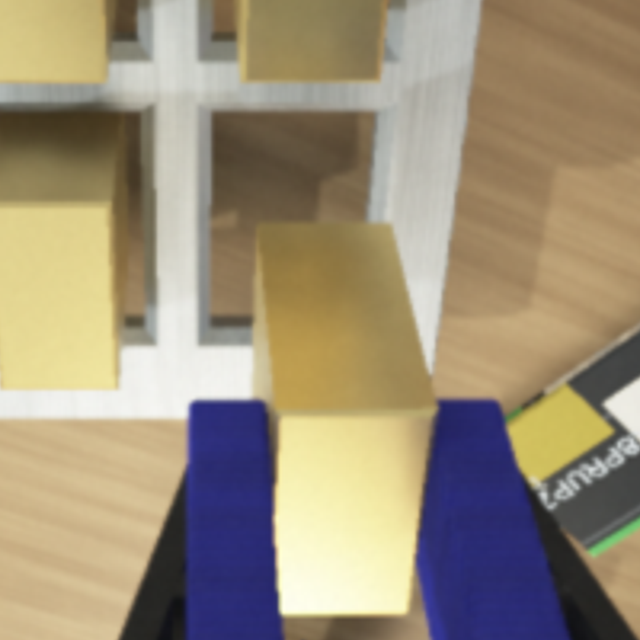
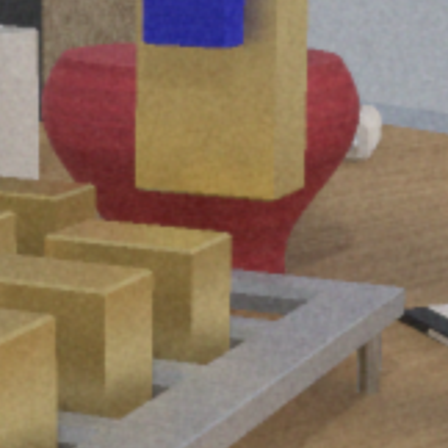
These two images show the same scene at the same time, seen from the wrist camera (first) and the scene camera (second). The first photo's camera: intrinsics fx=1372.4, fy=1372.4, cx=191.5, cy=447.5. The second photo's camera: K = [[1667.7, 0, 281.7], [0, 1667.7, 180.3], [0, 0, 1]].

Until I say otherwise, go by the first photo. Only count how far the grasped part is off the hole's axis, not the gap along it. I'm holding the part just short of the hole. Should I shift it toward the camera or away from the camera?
I should shift it toward the camera.

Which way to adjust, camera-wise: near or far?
Near.

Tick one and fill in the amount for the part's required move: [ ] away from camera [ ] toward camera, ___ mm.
Toward camera, 1.3 mm

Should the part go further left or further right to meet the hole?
left
